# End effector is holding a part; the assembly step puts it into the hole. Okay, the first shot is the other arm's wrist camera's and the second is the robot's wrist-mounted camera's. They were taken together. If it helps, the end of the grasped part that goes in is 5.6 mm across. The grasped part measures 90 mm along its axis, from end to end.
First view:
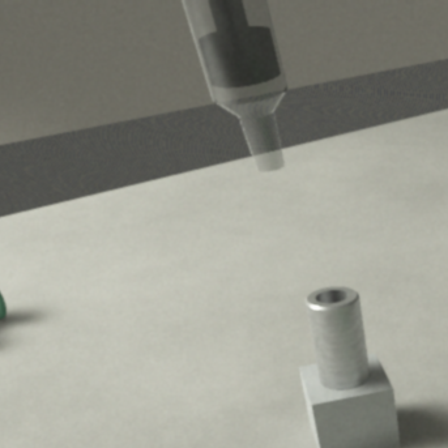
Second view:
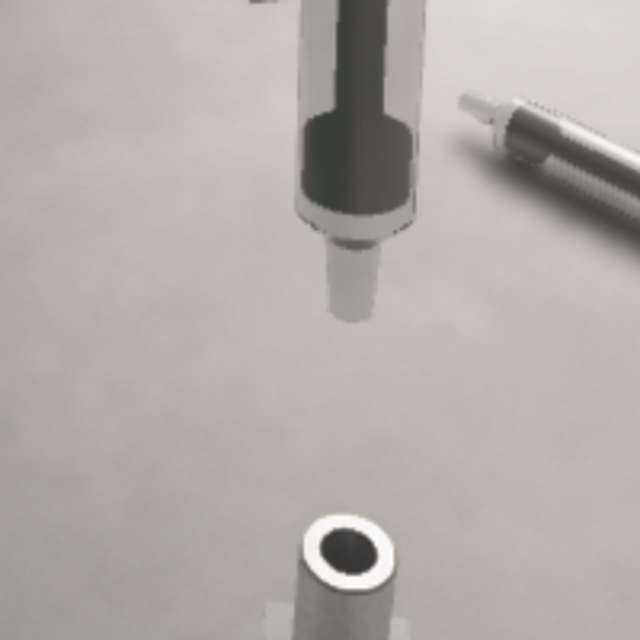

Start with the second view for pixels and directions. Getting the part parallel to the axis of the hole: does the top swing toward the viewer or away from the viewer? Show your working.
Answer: Tip at (350, 310)
20 mm back along its center line: (357, 129)
If it were straight, that would be at (366, 138)
The difference has a component of 8.7 px away from the viewer
At about 5.36 px/mm, that's 8.7 / 5.36 = 1.6 mm
Its top leans asin(1.6 / 20) = 5° that way, so its tip points toward the viewer
So: Toward

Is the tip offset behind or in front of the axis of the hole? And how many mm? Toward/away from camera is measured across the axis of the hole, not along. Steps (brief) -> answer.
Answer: The second view: tip at (350, 310), hole at (348, 551)
The first view: tip at (270, 166), hole at (332, 296)
Let g be the gap along the axis, d the offset away from the second view's camera, and s the offset to the right in the second view
s ≈ -2.2 mm
In the second view it looks 21.7 mm out along the axis: 0.69 g + 0.73 d + 0.01 s = 21.7
In the first view it looks -6.5 mm across the axis (right is positive): -1.0 d - 0.04 s = -6.5
Solving: g = 24.5 mm, d = 6.6 mm
So: 6.6 mm behind

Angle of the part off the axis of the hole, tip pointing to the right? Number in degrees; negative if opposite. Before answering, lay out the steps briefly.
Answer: Tip at (350, 310)
20 mm back along its center line: (357, 129)
If it were straight, that would be at (366, 138)
The difference has a component of 10.1 px to the left
At about 10.57 px/mm, that's 10.1 / 10.57 = 1.0 mm
Its top leans asin(1.0 / 20) = 3° that way, so its tip points to the right
So: +3
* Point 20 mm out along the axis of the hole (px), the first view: (314, 188)
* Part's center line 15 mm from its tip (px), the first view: (243, 68)
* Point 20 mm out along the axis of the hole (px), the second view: (364, 396)
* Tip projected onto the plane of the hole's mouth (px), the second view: (332, 498)
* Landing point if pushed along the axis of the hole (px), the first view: (297, 305)

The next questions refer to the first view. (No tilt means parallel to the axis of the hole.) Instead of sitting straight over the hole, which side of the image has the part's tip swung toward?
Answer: Right

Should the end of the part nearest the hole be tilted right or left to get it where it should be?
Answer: left
